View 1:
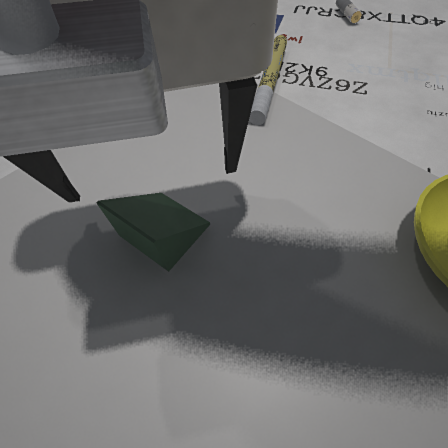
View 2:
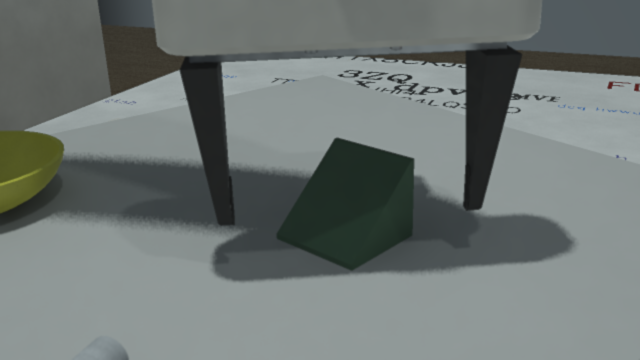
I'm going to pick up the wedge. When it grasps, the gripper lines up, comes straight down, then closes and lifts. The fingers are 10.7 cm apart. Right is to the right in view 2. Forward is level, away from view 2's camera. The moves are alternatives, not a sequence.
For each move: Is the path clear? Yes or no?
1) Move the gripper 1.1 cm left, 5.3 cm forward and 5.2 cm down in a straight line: No
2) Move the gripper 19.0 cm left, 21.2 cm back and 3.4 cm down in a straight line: No
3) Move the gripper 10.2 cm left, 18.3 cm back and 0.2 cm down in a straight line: Yes
